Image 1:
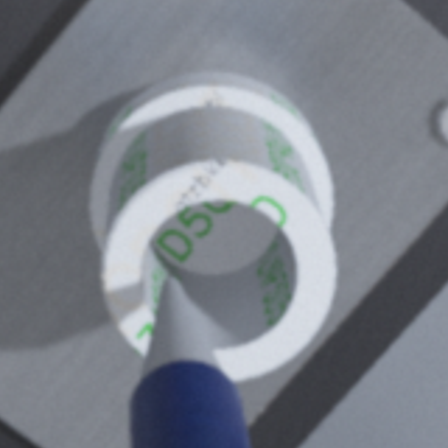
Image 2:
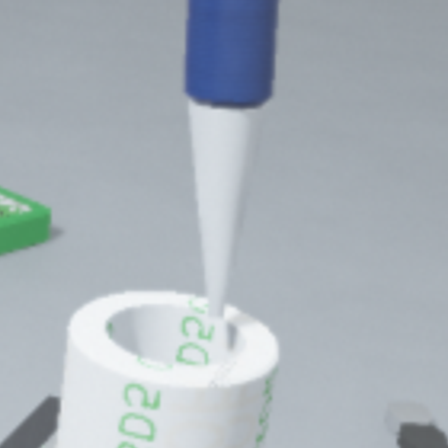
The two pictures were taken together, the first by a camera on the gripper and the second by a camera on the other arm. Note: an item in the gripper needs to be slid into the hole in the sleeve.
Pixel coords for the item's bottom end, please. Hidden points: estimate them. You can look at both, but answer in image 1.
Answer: (170, 284)

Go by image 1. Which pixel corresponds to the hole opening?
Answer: (219, 275)

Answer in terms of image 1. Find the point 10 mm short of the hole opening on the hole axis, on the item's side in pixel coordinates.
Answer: (222, 311)

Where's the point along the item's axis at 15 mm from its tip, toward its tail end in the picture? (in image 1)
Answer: (179, 359)

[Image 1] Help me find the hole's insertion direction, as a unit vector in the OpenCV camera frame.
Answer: [-0.07, -0.32, 0.95]

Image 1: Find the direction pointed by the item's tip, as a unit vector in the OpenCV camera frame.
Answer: [-0.11, -0.42, 0.90]

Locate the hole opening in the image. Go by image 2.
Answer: (175, 333)

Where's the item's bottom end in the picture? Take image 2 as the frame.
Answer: (216, 316)

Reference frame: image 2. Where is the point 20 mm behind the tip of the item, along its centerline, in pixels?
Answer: (226, 130)

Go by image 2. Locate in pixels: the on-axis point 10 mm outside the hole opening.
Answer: (187, 245)

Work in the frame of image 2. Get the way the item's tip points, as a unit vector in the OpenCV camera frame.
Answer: [-0.05, 0.96, 0.27]

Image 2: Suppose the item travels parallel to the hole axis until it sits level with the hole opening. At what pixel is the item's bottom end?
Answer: (214, 330)

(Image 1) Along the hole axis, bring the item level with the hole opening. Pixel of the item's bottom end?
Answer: (170, 279)

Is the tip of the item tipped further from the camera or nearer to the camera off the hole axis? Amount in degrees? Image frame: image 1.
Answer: 6° nearer

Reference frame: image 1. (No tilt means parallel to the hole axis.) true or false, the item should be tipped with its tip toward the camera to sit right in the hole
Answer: false

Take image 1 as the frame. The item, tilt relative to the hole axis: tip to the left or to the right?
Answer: left
